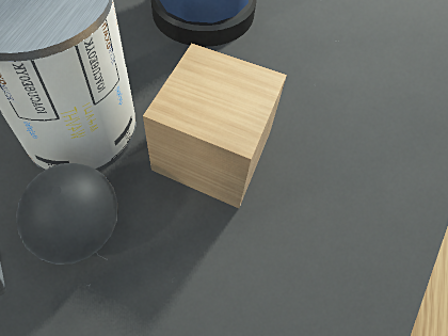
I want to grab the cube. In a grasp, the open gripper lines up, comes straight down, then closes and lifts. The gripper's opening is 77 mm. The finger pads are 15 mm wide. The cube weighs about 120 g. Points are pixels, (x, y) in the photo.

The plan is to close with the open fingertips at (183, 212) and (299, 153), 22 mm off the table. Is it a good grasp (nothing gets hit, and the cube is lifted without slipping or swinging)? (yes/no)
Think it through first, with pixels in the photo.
Way in: clear.
The fingers overlap it by 37 mm from their tips.
They meet a corner or a slope.
That's too steep for friction to hold.
Answer: no
